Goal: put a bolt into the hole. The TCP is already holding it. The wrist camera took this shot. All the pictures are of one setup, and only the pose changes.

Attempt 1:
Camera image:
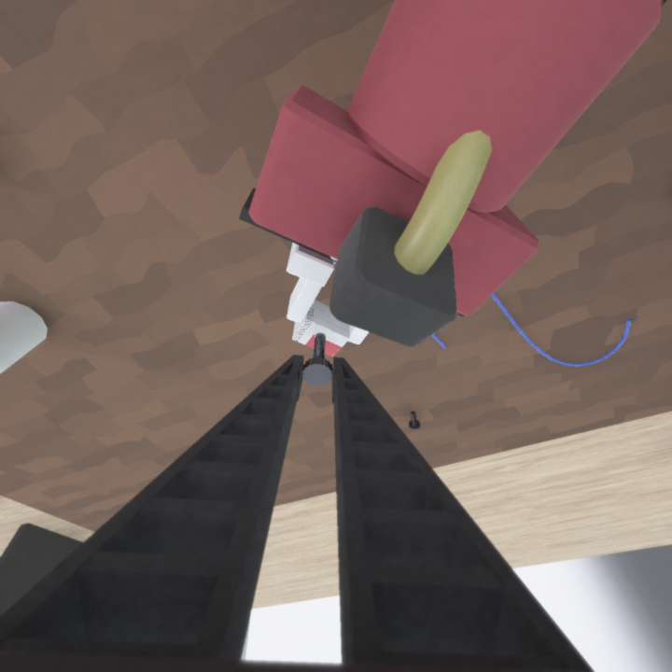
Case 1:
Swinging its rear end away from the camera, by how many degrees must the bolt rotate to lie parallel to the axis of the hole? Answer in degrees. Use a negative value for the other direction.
8
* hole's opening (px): [320, 337]
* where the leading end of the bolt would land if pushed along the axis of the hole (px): [320, 335]
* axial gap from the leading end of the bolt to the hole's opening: 2.8 mm

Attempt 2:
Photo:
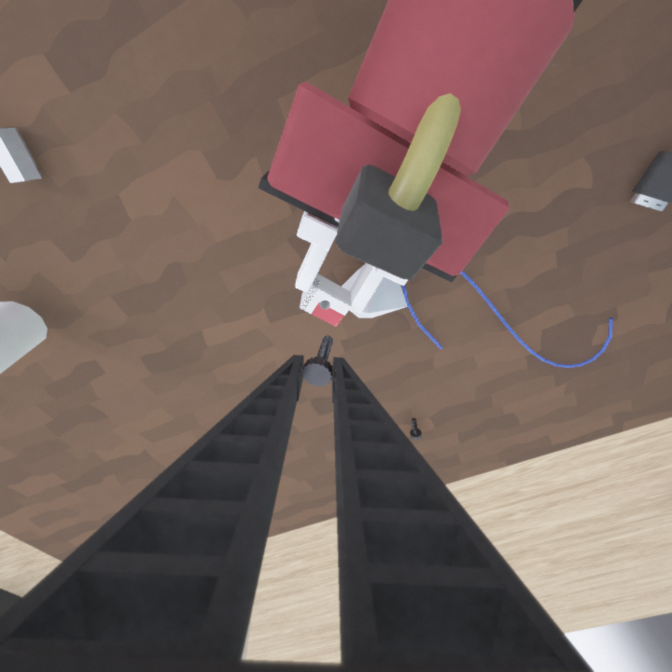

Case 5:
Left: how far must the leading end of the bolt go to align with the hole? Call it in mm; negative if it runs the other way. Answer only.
2.8
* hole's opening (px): [325, 304]
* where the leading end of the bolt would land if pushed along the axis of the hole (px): [329, 310]
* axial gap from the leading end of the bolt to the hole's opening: 30.3 mm

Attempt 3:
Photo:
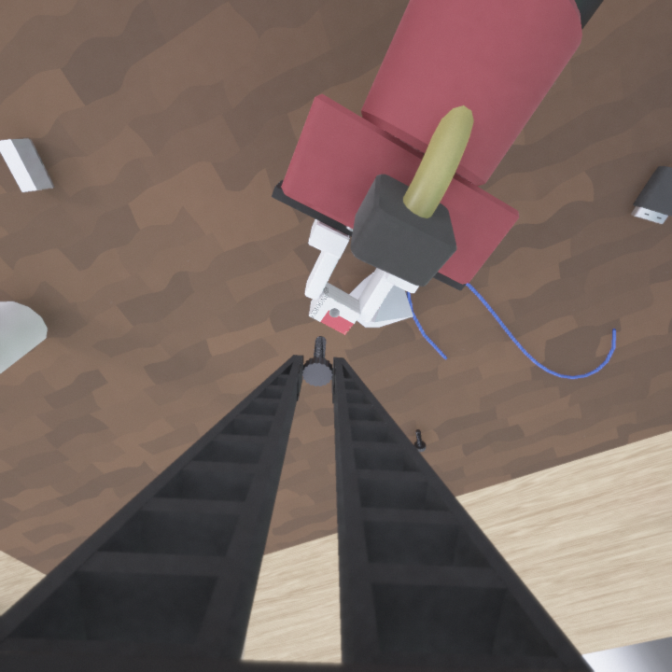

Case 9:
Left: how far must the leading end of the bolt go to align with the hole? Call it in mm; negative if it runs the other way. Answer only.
-7.2

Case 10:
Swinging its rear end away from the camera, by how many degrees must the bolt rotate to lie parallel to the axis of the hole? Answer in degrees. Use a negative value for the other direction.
0
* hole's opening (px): [334, 312]
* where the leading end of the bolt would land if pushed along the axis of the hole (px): [322, 314]
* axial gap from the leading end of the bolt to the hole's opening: 27.7 mm

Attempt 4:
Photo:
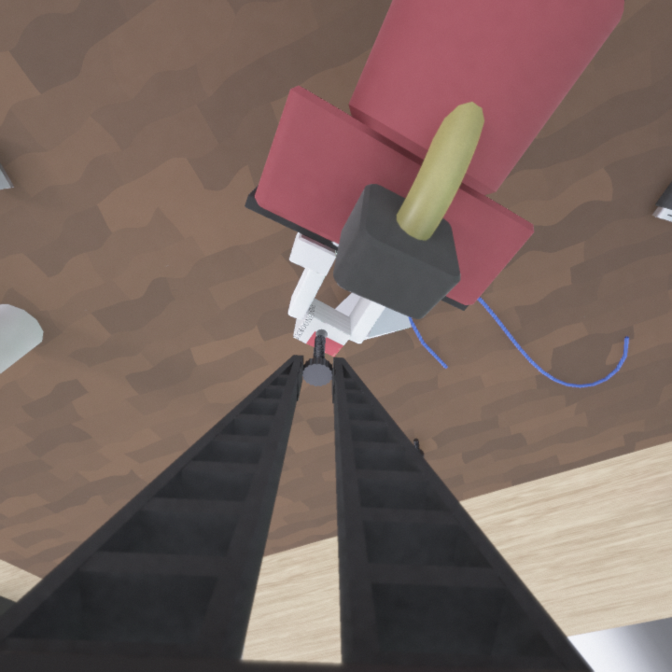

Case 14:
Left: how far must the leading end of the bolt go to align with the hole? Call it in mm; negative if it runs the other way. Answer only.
-0.6

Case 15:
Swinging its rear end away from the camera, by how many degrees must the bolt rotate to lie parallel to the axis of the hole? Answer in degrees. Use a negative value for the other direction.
0
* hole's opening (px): [321, 334]
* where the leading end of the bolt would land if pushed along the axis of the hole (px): [320, 336]
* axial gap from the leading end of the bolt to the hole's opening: 2.4 mm

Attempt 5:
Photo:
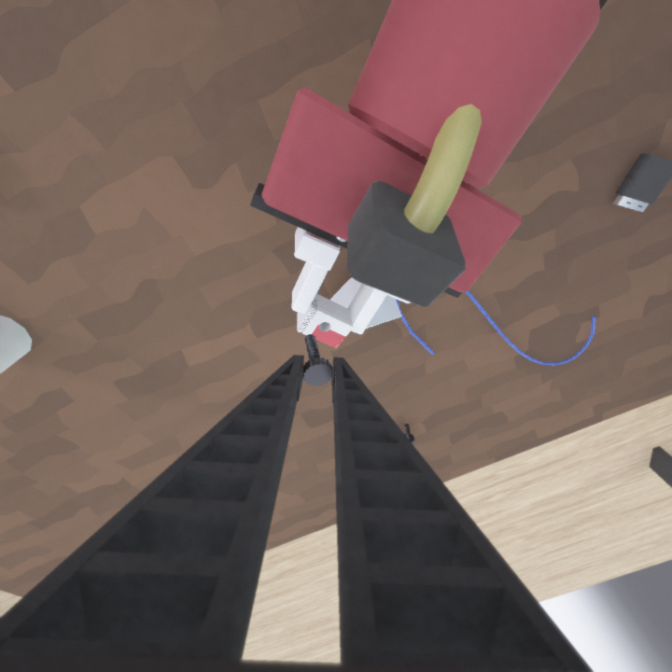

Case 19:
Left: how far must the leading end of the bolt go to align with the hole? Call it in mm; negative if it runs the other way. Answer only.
-8.7

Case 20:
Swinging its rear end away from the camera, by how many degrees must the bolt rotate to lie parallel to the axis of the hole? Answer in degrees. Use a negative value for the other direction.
-1
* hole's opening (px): [324, 326]
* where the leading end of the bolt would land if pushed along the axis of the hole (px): [309, 327]
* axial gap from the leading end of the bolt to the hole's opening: 9.8 mm
